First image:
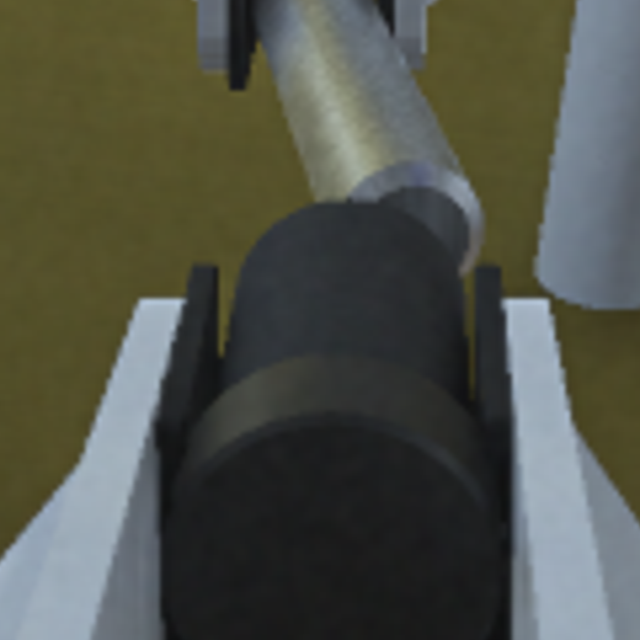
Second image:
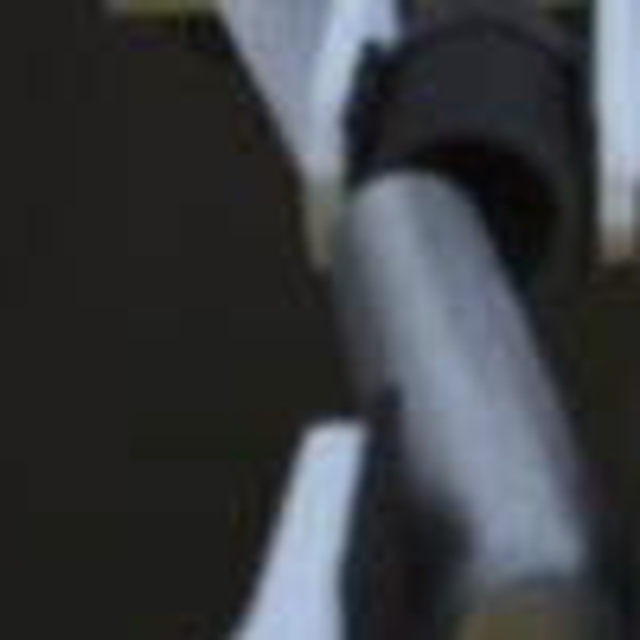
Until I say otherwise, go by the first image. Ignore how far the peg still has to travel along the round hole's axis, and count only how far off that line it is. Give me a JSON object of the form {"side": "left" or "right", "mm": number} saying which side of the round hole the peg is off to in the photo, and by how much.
{"side": "right", "mm": 4}
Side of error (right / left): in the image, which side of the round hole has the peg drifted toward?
Right
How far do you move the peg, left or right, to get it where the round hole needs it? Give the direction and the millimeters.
4 mm left
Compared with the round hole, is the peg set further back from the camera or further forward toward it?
Further forward
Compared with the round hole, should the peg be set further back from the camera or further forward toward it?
Further back
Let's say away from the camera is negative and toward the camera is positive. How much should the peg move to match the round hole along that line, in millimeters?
-2 mm
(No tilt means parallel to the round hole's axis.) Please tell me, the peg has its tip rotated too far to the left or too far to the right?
Too far to the right.
